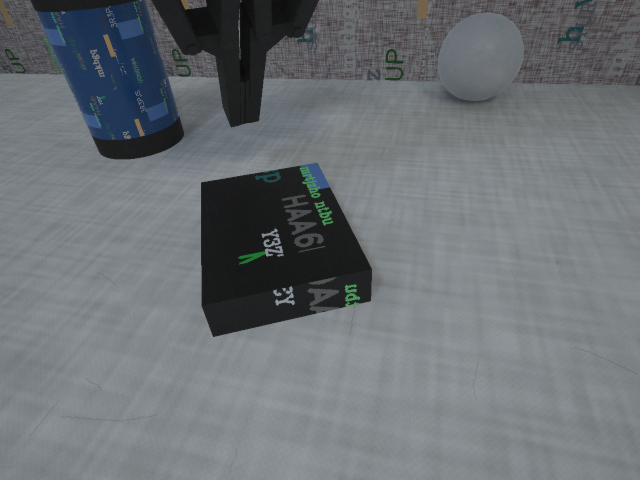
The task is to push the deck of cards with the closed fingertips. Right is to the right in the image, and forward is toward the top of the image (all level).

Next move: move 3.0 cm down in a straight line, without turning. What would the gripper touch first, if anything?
Nothing
